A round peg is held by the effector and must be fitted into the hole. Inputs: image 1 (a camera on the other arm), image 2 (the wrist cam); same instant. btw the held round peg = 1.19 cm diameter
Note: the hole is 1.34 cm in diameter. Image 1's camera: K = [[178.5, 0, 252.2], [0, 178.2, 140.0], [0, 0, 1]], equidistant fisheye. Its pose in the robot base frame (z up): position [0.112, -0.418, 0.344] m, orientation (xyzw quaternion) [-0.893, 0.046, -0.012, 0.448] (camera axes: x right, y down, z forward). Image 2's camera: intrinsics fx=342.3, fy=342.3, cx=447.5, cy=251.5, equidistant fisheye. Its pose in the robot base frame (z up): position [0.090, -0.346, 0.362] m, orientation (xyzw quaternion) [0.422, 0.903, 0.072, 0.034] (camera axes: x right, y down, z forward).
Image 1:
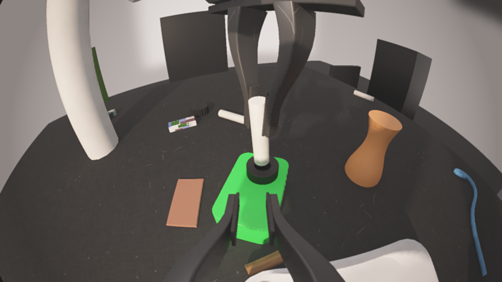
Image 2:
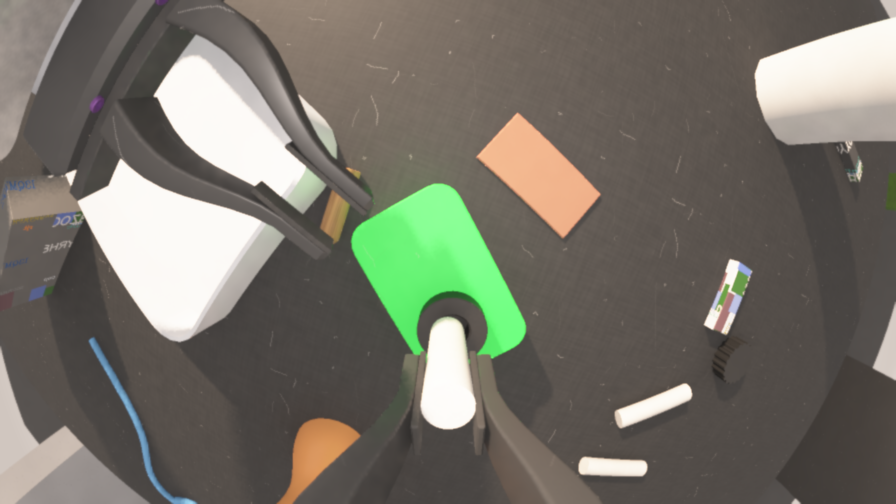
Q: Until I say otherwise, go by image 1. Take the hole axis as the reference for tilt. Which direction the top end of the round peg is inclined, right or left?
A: It is inclined to the left.
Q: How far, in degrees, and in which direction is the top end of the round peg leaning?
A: 3° to the left
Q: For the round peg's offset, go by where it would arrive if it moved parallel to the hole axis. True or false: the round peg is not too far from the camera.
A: True
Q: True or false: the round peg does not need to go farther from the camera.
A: False
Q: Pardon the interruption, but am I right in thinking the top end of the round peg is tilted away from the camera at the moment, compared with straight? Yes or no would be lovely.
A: No
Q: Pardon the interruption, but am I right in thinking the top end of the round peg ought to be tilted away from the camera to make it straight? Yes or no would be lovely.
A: Yes
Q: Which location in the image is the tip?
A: (261, 160)
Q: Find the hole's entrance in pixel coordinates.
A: (262, 164)
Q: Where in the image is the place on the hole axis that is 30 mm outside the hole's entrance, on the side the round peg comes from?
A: (263, 135)
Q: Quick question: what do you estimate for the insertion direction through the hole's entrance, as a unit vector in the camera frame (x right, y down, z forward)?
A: [0.02, 0.80, 0.60]
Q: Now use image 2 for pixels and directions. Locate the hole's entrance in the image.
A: (452, 332)
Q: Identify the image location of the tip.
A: (447, 332)
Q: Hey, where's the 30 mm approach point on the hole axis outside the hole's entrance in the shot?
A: (453, 369)
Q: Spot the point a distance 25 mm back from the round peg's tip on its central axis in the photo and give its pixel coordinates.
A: (447, 359)
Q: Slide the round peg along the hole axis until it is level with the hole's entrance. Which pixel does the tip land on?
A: (447, 324)
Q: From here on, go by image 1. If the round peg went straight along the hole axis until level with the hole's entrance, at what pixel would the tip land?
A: (261, 167)
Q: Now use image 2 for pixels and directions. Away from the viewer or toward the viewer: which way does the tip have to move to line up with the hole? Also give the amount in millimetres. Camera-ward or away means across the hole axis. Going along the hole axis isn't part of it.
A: away, 3.2 mm
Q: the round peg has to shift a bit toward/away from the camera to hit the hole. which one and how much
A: away, 3.2 mm
